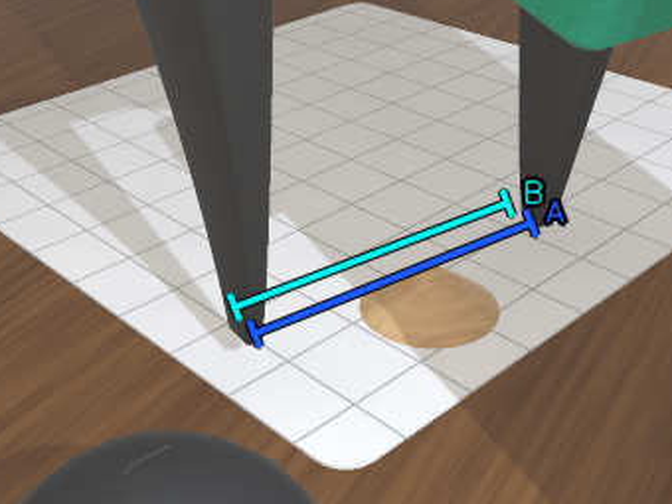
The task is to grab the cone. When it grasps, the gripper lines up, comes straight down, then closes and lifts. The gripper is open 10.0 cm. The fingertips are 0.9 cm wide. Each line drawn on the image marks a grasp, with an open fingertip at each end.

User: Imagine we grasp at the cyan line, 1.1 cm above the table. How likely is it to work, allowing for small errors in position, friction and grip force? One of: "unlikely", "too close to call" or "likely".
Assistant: unlikely
